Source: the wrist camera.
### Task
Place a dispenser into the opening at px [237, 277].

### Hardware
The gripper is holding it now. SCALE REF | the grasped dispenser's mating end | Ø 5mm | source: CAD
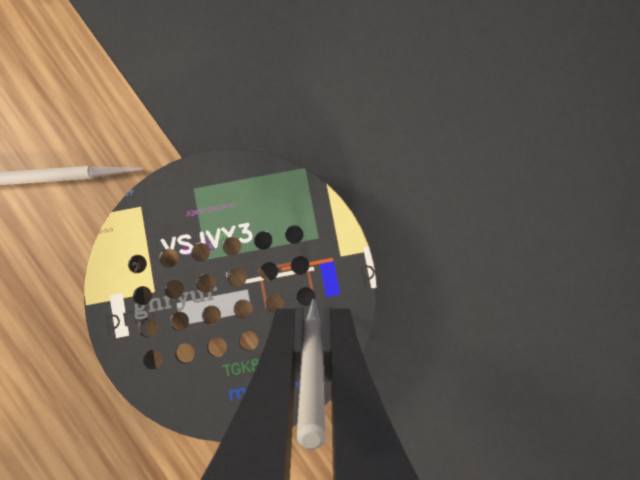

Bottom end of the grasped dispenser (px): (313, 300)
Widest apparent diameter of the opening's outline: 19 px
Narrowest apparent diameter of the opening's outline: 19 px
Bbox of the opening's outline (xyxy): [227, 267, 247, 287]
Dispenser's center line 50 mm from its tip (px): (312, 368)
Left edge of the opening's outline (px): (227, 277)
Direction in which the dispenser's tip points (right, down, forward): [-0.01, -0.21, 0.98]
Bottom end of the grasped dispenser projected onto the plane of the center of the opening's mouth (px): (313, 299)
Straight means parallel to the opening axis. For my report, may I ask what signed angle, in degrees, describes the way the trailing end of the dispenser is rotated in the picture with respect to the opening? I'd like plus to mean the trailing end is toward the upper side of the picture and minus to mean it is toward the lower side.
-16°
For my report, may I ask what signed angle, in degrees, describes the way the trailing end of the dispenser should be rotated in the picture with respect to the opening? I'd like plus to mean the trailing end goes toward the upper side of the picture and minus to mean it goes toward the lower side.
+16°
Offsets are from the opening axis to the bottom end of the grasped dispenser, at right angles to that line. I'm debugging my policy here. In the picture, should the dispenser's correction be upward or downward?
Upward
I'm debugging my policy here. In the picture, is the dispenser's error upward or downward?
Downward
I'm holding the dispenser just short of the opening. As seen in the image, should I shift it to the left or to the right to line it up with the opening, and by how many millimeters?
To the left, 29.7 mm
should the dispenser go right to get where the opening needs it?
no
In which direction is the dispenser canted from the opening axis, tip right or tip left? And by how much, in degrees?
0°
